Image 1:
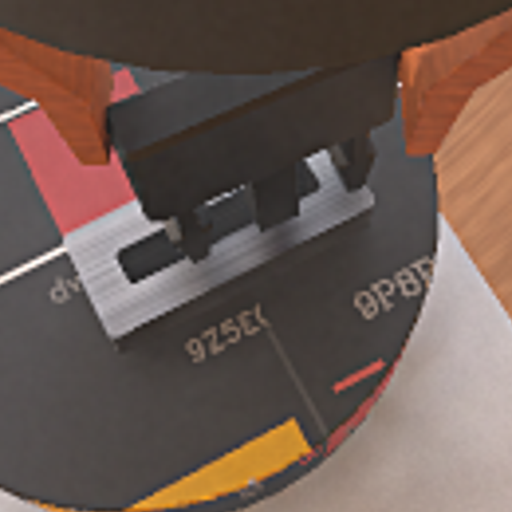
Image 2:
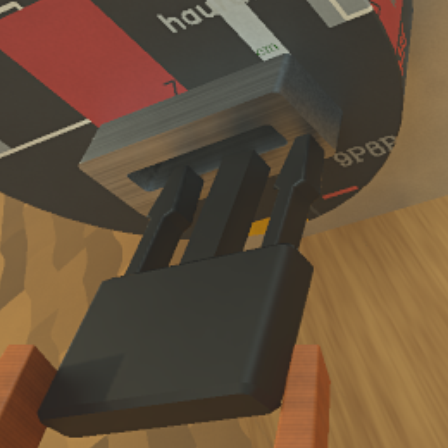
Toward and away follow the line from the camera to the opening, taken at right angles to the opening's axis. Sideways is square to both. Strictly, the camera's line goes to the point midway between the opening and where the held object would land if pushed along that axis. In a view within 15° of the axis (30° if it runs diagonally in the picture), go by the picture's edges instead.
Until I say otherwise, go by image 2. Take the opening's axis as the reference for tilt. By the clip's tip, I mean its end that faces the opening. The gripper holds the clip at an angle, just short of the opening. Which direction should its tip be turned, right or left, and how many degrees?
Left, 3 degrees
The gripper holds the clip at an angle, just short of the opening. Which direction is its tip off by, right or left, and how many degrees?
Right, 3 degrees
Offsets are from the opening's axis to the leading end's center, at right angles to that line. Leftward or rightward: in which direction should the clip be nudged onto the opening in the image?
Leftward
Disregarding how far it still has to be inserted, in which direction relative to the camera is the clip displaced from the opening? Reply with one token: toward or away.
toward
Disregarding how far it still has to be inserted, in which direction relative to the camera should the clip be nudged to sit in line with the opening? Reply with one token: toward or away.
away
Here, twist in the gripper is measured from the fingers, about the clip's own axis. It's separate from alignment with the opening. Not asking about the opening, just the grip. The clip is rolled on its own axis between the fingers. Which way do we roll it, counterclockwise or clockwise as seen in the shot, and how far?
Clockwise, 23°
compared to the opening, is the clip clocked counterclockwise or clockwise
clockwise
